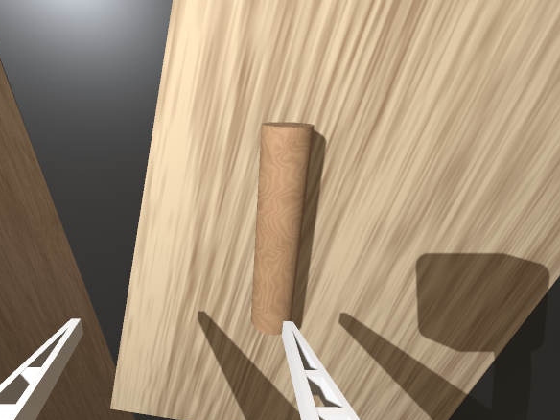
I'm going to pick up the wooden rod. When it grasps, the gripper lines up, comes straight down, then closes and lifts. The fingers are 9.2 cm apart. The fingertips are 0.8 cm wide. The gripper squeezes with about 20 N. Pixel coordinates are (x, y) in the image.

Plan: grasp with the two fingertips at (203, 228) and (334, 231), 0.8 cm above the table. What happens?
It's held firmly, and lifts cleanly.
